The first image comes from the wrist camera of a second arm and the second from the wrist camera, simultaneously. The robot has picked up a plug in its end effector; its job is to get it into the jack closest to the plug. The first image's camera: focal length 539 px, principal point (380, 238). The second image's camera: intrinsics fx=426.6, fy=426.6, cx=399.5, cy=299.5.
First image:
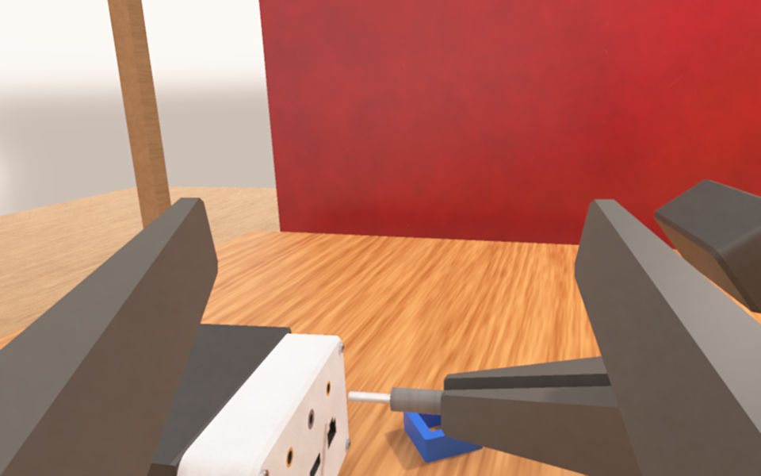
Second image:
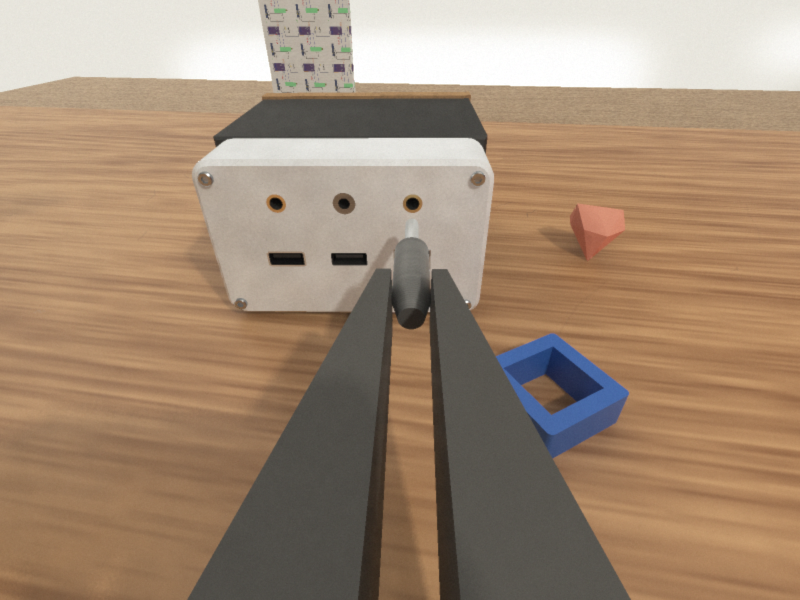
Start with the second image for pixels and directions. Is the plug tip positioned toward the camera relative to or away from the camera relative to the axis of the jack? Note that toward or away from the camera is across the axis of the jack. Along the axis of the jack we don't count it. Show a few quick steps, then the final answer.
The second image: tip at (411, 223), jack at (412, 203)
The first image: tip at (348, 396), jack at (328, 388)
Let g be the gap along the axis, d the offset away from the second image's camera, and s the offset to the right in the second image
s ≈ -0.2 mm
In the second image it looks 6.0 mm out along the axis: 0.4 g + 0.92 d = 6.0
In the first image it looks 8.6 mm out along the axis: 0.96 g + 0.15 d + 0.24 s = 8.6
Solving: g = 8.6 mm, d = 2.8 mm
Answer: Away
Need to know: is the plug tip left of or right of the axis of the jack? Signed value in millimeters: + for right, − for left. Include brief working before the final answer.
Tip at (411, 223), jack at (412, 203)
Gap along the axis ≈ 8.6 mm
Pushed straight in, it lands at (411, 211)
Its miss has a component of 0.6 px left
Scale that way ≈ 3.07 px/mm
Offset = 0.6 / 3.07 = 0.2 mm
Answer: -0.2
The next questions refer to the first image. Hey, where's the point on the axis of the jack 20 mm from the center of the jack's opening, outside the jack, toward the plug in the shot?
(375, 391)
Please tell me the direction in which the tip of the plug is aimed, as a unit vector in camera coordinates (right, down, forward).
[-0.98, -0.01, 0.20]
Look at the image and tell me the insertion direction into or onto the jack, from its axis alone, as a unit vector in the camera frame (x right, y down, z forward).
[-0.98, -0.01, 0.20]
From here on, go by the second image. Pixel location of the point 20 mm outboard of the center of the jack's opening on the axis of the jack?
(412, 232)
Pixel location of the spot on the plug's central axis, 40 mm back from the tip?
(411, 298)
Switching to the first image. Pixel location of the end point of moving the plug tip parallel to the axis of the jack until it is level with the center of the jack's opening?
(328, 394)
